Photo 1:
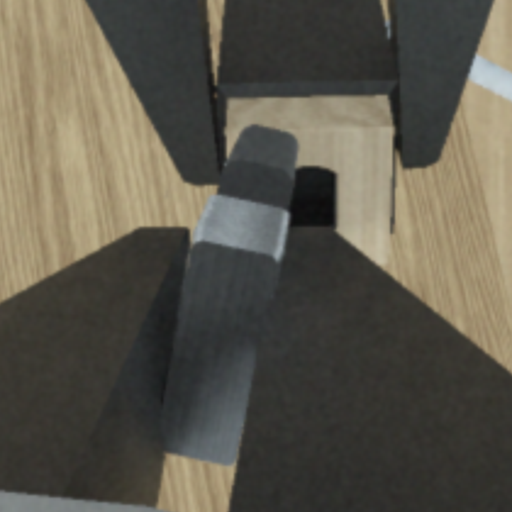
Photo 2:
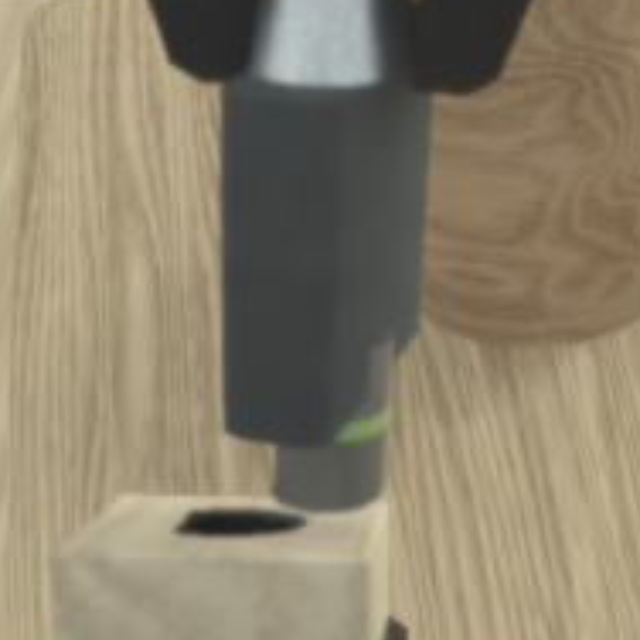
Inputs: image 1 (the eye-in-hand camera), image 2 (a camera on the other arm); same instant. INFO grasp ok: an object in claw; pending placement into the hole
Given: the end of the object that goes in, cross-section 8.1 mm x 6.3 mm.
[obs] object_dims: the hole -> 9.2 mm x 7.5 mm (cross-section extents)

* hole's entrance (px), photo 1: (310, 201)
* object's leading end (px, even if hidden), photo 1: (257, 201)
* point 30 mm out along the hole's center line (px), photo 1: (319, 357)
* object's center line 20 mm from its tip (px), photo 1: (244, 249)
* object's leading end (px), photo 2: (324, 485)
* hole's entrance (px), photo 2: (231, 522)
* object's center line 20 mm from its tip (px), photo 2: (332, 184)
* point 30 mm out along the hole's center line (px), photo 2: (230, 61)
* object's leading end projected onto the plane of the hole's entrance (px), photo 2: (324, 529)
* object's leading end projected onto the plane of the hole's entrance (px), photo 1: (257, 189)

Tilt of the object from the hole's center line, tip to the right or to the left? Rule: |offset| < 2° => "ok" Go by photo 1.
right

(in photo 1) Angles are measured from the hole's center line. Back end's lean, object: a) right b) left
b

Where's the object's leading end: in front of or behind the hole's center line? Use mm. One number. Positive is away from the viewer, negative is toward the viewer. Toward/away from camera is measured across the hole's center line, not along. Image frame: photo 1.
-1.9

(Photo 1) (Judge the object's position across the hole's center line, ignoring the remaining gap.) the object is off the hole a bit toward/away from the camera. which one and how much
toward, 1.9 mm

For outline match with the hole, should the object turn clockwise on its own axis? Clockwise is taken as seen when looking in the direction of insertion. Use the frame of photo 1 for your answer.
no

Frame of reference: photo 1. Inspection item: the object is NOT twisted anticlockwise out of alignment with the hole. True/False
True

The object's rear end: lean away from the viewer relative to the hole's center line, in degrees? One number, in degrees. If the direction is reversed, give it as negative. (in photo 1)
-17.3

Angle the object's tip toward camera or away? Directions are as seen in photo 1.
toward

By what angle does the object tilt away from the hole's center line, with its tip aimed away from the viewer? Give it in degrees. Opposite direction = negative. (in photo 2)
17.5
